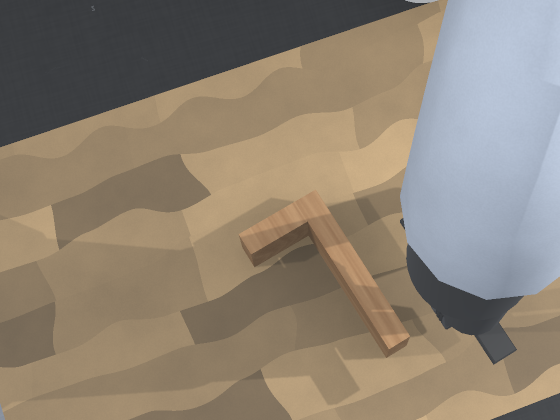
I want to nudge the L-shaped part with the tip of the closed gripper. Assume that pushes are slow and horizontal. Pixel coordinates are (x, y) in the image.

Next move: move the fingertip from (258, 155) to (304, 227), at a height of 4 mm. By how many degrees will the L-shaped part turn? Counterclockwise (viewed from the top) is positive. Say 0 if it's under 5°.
0

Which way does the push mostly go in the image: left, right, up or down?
down
